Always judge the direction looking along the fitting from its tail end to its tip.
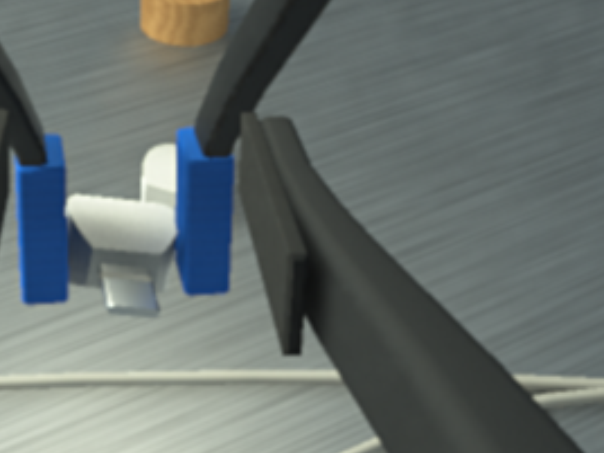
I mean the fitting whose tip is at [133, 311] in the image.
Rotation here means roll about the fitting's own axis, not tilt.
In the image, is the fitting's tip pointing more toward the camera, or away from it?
Toward
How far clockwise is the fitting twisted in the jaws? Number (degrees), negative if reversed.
-9.5
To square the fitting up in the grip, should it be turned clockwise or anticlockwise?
Clockwise
